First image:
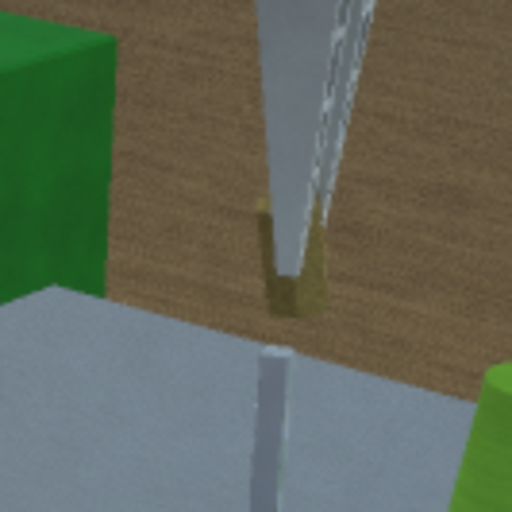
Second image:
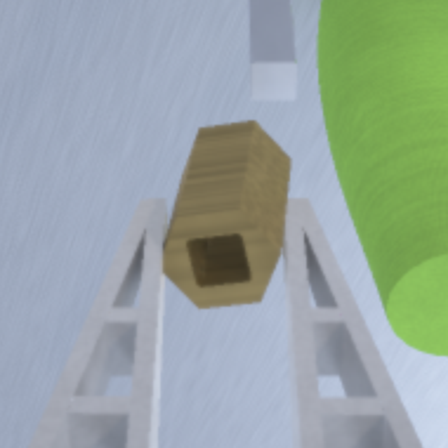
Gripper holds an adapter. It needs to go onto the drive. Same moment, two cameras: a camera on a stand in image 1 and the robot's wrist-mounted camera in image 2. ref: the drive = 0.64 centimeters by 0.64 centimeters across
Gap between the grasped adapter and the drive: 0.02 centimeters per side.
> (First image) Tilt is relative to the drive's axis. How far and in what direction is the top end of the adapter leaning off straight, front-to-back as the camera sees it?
4° toward the camera

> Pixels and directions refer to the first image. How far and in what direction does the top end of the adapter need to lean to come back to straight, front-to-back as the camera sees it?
4° away from the camera

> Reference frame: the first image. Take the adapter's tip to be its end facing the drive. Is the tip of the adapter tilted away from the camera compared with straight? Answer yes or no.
yes

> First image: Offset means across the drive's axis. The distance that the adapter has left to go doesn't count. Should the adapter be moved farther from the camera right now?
Yes

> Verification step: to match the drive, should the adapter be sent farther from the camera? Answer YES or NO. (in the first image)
YES

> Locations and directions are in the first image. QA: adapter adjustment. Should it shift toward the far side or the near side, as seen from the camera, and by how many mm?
Far side, 6.1 mm

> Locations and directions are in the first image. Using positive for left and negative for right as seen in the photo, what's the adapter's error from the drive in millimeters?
-3.8 mm

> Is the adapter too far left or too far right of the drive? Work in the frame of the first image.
right

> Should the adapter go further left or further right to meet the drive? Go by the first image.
left

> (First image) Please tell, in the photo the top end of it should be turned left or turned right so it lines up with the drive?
right

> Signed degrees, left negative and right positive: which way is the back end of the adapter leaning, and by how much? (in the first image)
-11°

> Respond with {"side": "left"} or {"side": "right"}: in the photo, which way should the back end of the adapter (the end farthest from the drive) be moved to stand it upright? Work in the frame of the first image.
{"side": "right"}

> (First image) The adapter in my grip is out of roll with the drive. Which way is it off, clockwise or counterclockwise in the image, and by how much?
Counterclockwise, by 12°.

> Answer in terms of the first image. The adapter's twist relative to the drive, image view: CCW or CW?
CCW

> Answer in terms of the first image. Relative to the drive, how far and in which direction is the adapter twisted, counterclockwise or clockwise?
It's twisted 12° counterclockwise.
